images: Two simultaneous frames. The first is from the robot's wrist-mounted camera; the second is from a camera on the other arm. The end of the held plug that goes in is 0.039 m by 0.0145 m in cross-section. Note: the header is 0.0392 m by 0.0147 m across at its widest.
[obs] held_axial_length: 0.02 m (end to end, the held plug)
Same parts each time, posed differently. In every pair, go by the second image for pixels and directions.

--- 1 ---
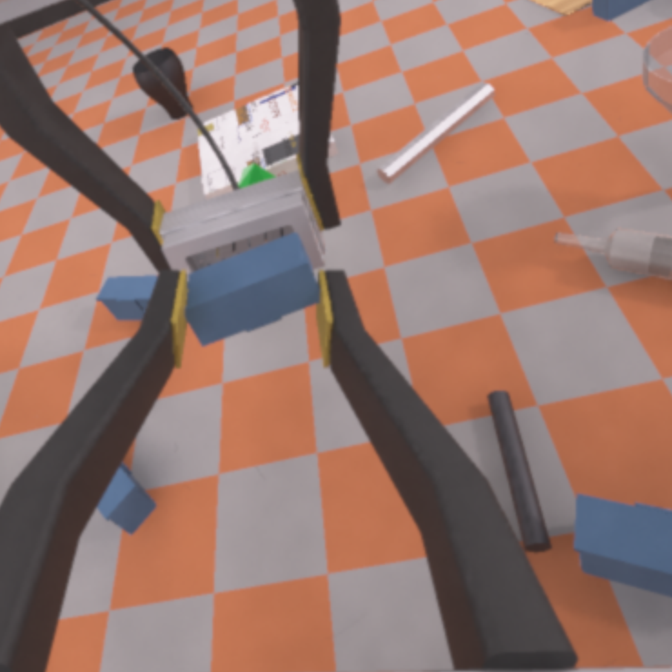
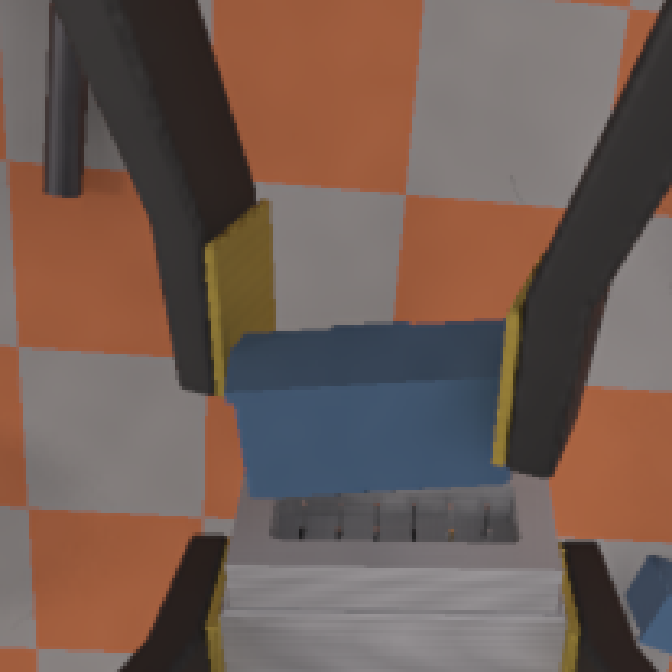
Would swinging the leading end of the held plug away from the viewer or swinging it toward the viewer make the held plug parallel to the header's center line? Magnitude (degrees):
Toward, 1°
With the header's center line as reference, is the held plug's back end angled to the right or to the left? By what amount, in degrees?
Left, 3°
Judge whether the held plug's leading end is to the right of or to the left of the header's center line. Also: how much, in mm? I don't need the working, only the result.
Left, 2.7 mm
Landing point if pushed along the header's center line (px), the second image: (378, 518)
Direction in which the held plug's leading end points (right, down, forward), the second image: [0.04, 0.80, 0.59]

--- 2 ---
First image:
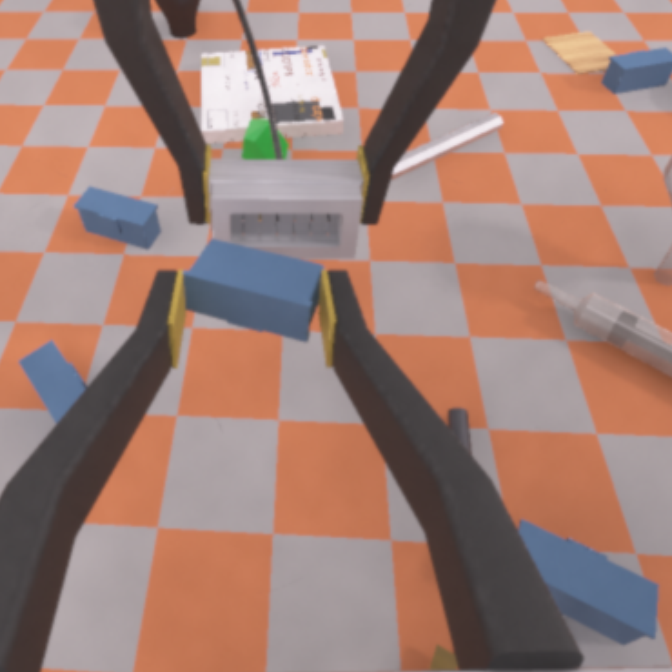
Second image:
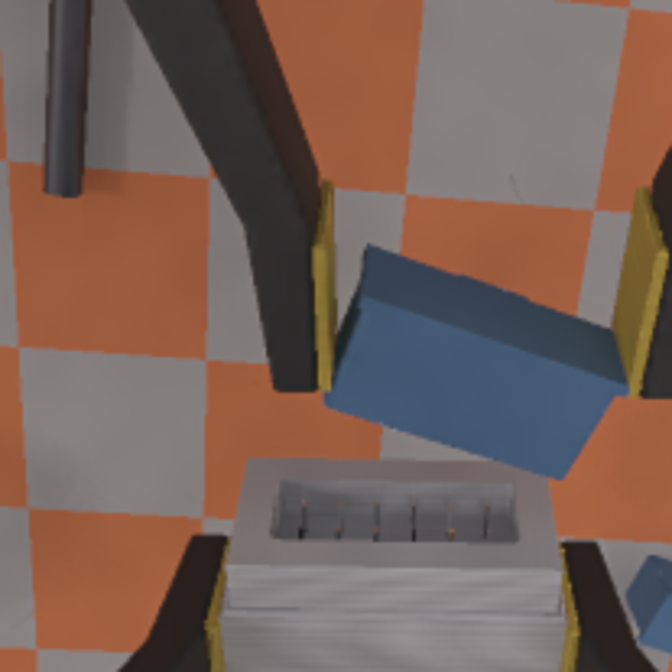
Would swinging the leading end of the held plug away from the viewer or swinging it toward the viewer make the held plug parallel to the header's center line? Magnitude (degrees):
0°
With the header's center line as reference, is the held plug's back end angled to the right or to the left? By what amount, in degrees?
Right, 20°
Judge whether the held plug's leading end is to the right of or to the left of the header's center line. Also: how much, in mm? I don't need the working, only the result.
Right, 7.3 mm
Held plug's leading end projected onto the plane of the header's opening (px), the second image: (440, 501)
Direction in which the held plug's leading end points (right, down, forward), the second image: [-0.37, 0.75, 0.56]

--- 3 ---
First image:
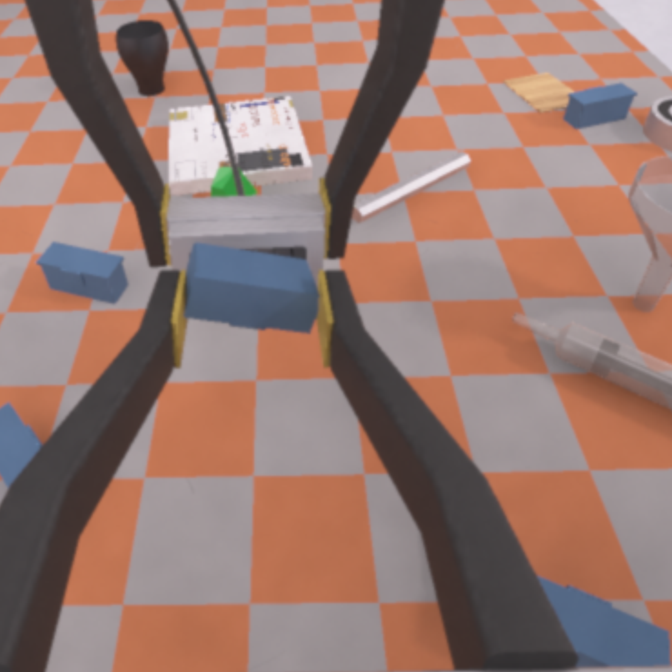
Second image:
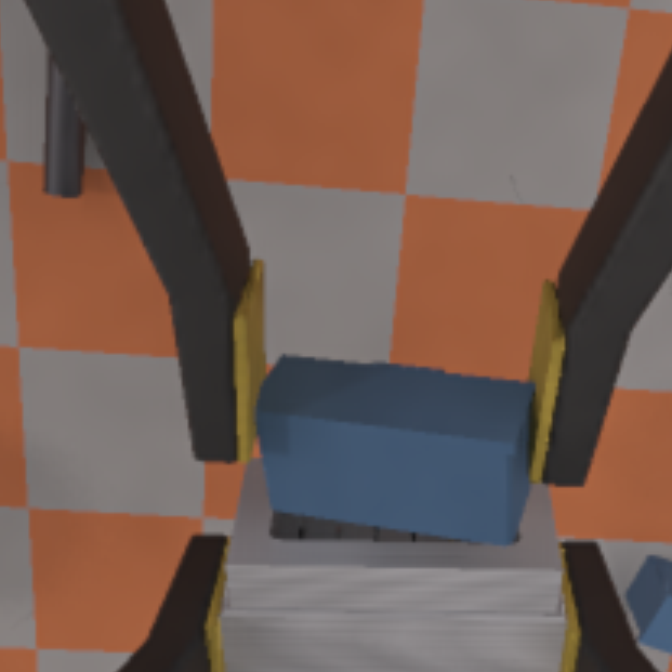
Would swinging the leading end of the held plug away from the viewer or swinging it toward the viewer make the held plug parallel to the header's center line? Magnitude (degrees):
0°
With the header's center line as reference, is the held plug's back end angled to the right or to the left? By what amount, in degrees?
Left, 5°
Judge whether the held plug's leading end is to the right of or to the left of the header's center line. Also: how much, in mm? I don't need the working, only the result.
Right, 0.7 mm
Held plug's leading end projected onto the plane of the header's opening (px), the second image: (399, 519)
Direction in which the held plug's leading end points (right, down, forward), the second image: [0.07, 0.81, 0.59]

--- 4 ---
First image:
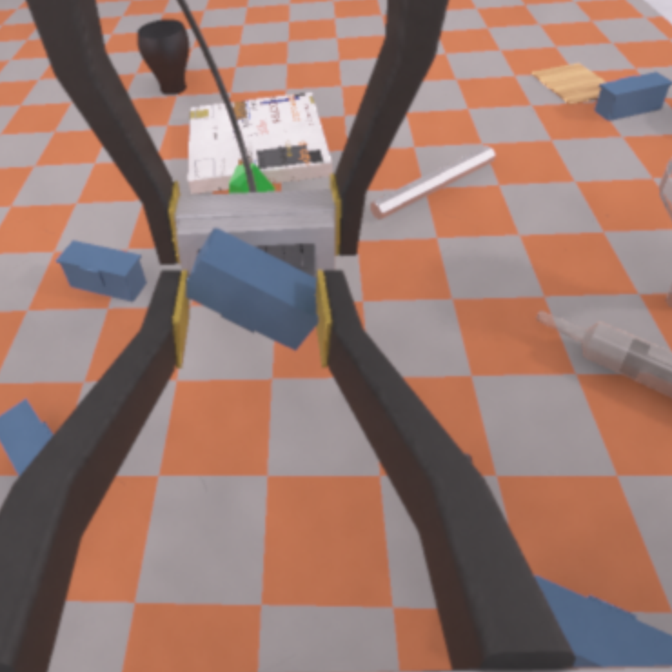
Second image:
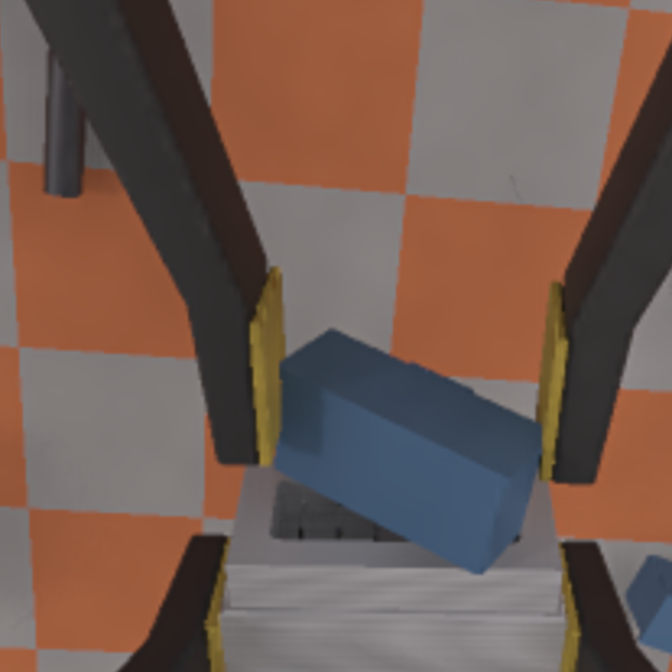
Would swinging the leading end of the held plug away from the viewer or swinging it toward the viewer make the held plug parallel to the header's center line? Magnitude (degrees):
0°
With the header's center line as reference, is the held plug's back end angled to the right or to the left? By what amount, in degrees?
Right, 7°
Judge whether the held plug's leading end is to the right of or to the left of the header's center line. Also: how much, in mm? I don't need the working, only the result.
0.0 mm
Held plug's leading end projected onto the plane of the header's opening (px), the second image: (395, 510)
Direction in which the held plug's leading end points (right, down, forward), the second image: [-0.14, 0.80, 0.58]

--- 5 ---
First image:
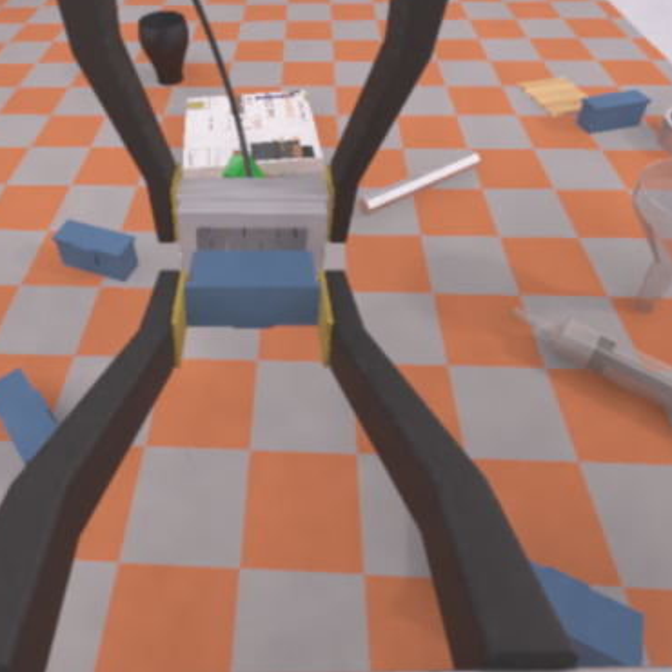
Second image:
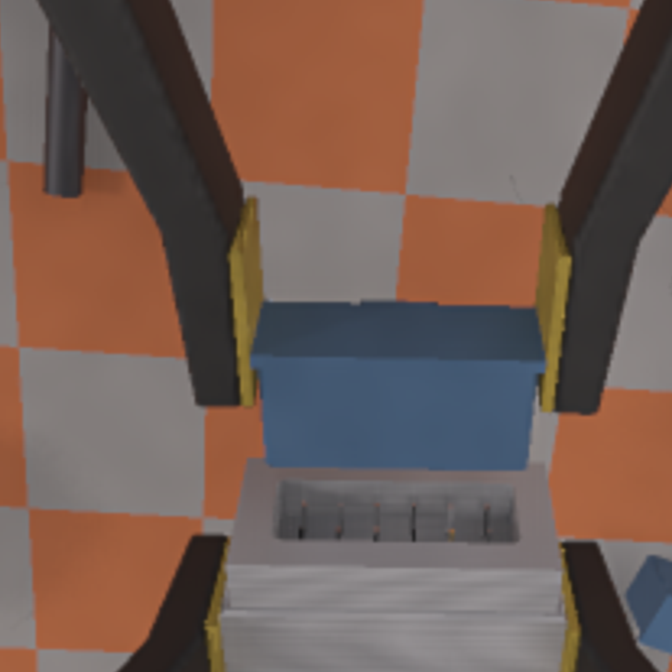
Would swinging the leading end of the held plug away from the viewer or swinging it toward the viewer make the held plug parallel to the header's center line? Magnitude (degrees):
0°
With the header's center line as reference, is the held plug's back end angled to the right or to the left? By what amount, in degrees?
0°
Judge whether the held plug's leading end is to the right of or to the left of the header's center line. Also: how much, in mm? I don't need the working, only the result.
0.0 mm
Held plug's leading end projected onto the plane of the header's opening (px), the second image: (395, 510)
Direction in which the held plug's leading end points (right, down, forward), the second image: [-0.02, 0.81, 0.59]
